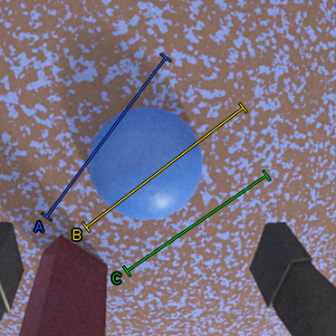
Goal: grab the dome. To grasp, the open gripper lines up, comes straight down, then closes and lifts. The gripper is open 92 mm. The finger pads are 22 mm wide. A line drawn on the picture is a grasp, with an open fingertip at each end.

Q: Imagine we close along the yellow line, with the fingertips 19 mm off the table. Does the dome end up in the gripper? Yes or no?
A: No
